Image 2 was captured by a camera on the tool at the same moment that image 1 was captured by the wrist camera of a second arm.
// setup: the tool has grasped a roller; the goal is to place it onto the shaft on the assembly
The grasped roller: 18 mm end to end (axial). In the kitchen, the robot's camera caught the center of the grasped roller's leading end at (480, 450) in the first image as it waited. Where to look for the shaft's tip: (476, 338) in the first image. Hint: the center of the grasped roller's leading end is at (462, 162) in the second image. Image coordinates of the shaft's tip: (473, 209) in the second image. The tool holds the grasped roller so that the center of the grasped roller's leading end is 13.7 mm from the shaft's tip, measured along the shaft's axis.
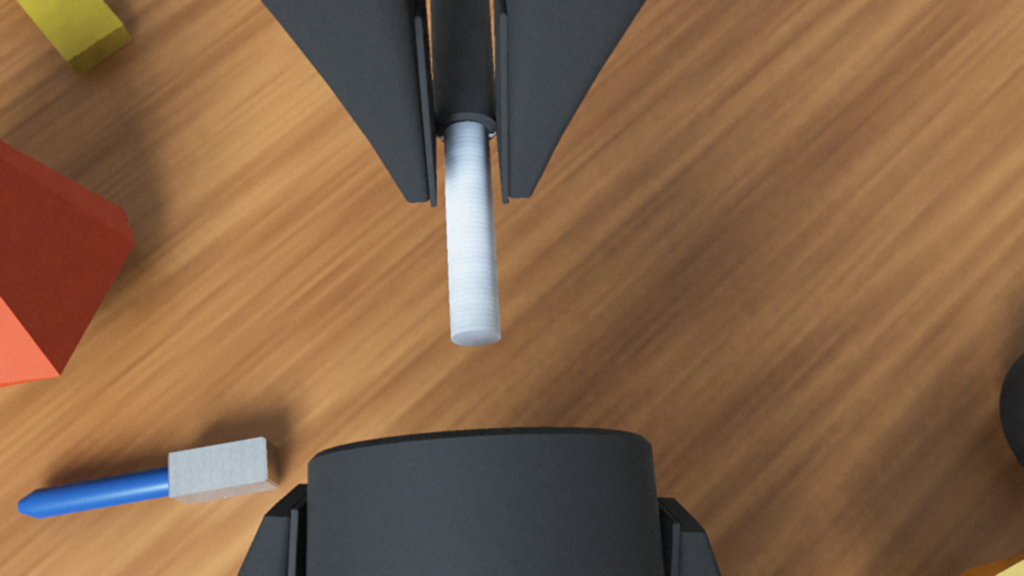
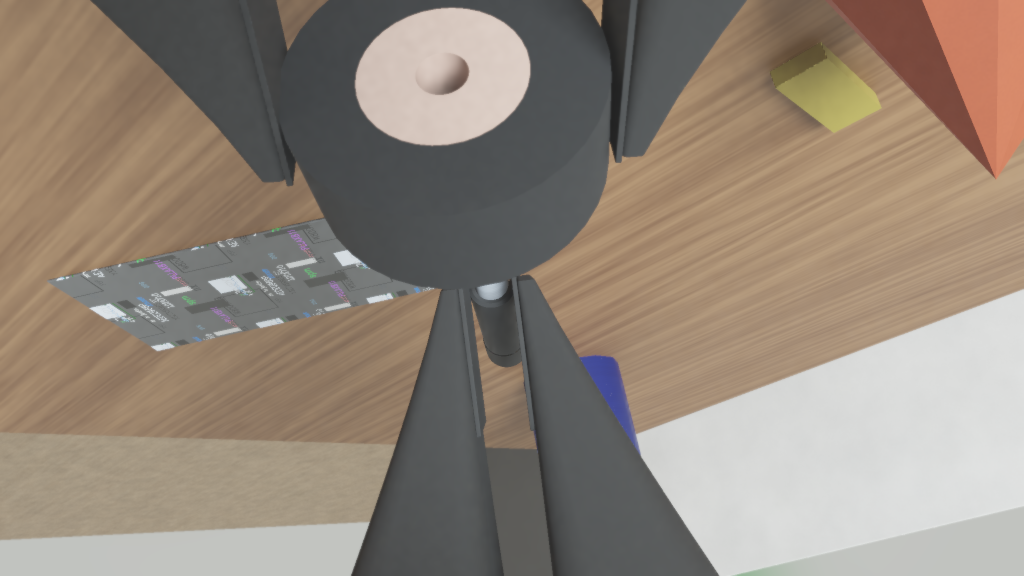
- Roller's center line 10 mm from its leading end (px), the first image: (485, 540)
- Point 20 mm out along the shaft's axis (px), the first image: (484, 506)
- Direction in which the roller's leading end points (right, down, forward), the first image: [-0.06, -0.96, 0.29]
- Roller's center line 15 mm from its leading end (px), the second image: (445, 88)
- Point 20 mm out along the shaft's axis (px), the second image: (455, 137)
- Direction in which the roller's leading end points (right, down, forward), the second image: [0.08, 0.46, 0.88]
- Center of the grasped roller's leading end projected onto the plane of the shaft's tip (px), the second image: (473, 209)
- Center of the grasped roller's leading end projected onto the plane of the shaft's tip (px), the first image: (475, 338)
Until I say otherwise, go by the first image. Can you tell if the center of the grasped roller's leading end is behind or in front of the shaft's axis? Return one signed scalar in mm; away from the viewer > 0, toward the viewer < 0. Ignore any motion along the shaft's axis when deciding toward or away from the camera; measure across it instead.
0.0
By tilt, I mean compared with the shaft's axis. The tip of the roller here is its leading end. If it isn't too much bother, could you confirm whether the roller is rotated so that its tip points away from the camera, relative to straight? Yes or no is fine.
No
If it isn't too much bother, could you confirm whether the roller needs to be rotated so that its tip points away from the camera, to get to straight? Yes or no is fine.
Yes
